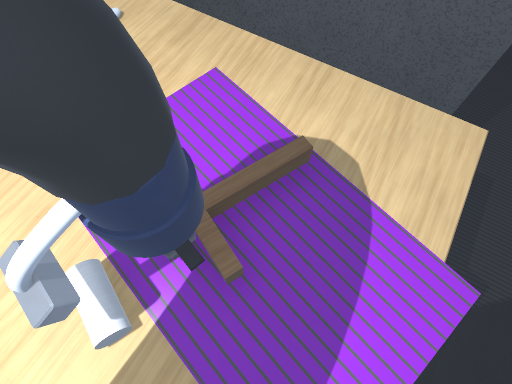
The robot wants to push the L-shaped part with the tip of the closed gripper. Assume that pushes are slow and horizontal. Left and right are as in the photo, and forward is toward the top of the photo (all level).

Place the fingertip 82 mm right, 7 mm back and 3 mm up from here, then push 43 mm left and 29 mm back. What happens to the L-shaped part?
It slides, and turns clockwise by about 20° (seen from above).
